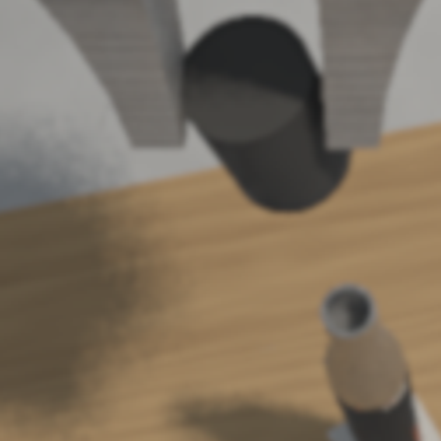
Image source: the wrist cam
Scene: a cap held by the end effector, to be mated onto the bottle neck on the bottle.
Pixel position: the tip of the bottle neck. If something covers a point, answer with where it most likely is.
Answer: (348, 310)
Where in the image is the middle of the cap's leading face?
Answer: (292, 157)
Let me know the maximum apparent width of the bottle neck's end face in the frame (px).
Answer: 57
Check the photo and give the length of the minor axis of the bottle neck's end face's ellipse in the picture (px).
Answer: 53
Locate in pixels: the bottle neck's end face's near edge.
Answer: (356, 336)
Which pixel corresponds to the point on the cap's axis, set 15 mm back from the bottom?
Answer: (260, 104)
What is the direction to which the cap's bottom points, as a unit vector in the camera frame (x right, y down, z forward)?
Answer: [0.18, 0.29, 0.94]
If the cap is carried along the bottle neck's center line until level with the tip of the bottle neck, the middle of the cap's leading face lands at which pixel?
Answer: (346, 321)
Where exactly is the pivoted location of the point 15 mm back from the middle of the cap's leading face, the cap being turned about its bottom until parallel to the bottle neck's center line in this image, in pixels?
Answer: (274, 102)
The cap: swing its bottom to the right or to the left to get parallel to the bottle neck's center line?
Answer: left
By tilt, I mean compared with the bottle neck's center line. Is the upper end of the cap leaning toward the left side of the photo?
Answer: Yes
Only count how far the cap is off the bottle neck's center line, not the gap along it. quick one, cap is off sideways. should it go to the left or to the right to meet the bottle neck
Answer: to the right
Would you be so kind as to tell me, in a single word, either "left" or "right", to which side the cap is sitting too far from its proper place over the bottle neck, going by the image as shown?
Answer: left
